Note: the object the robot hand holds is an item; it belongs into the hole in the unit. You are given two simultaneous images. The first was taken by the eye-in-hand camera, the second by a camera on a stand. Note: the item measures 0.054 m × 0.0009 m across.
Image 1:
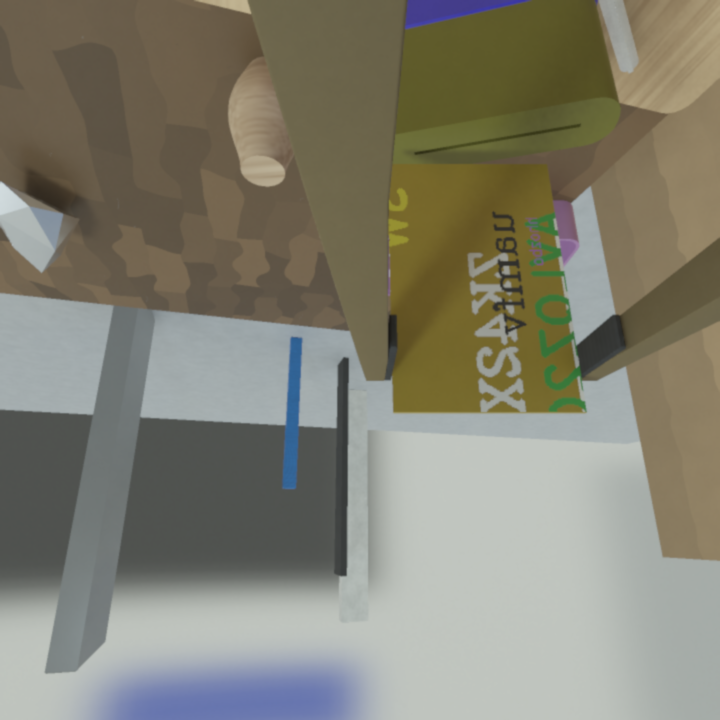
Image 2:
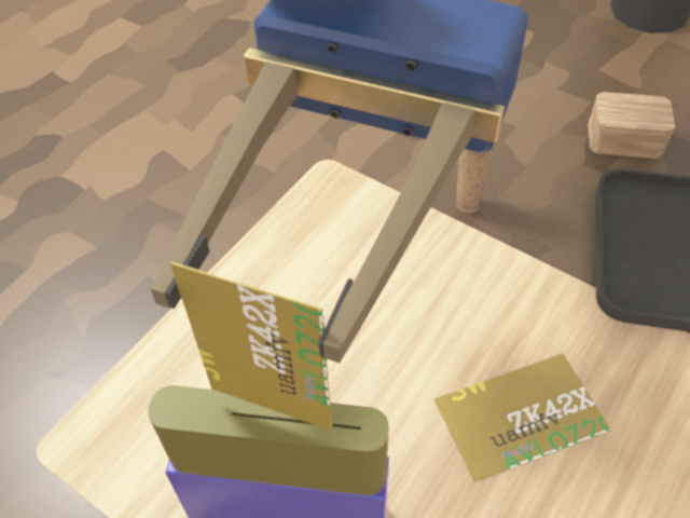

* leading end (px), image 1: (466, 164)
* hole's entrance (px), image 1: (494, 140)
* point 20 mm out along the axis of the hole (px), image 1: (500, 188)
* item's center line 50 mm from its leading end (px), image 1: (479, 297)
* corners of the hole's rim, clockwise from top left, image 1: (416, 151), (578, 123), (577, 127), (417, 154)
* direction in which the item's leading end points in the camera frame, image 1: [0.00, -0.94, 0.33]
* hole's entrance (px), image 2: (295, 420)
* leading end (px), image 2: (270, 408)
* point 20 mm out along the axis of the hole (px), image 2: (292, 398)
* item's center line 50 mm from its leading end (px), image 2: (257, 344)
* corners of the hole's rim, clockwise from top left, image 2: (234, 412), (359, 426), (358, 429), (233, 415)
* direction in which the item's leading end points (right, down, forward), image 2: [0.02, 0.61, 0.79]
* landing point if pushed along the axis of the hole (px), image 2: (272, 417)
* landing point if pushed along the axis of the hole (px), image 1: (465, 144)
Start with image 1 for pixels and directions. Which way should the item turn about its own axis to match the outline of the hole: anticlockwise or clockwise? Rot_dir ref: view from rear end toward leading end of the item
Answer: anticlockwise
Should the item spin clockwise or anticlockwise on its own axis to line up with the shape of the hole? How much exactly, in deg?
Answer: anticlockwise, 13 deg
